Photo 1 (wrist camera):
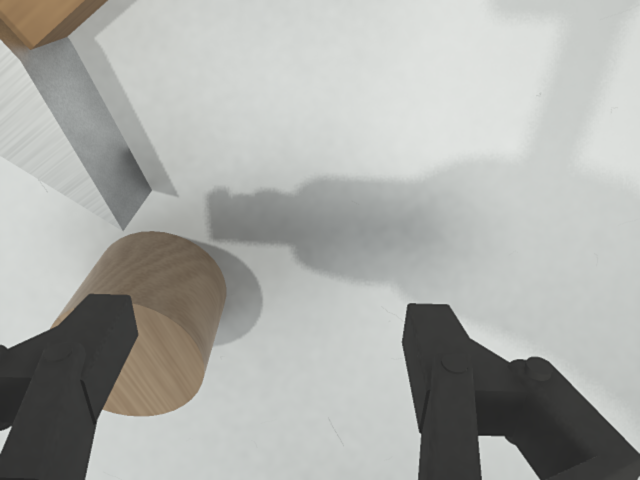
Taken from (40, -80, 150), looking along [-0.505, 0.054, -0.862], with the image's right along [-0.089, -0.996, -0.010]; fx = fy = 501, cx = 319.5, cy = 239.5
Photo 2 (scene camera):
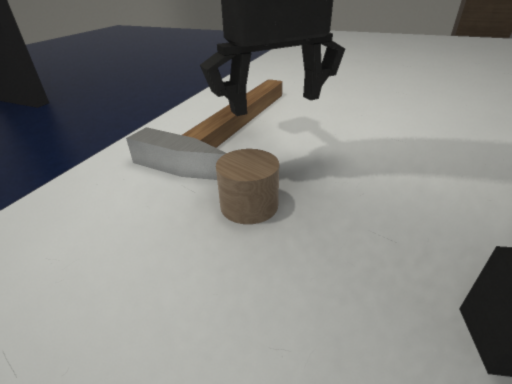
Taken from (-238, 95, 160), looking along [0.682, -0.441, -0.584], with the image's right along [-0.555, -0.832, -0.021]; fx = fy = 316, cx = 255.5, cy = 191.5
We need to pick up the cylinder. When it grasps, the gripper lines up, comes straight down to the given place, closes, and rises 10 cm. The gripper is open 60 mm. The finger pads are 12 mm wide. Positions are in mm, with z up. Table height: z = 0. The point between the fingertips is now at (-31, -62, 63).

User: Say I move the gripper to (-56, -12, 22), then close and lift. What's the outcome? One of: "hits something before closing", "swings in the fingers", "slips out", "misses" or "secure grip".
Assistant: secure grip

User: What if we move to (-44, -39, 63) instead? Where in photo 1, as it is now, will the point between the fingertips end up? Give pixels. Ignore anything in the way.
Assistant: (181, 370)

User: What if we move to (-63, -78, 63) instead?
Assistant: (348, 416)
